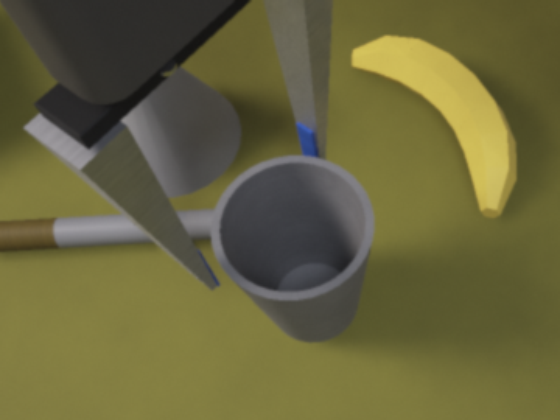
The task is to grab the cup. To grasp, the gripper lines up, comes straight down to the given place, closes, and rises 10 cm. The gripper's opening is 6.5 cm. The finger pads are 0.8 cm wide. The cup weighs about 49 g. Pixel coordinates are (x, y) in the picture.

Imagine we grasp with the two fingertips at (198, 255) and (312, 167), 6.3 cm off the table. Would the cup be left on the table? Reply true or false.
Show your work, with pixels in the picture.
Way in: clear.
The fingers overlap it by 2.0 cm from their tips.
They meet a corner or a slope.
That's too steep for friction to hold.
Answer: true
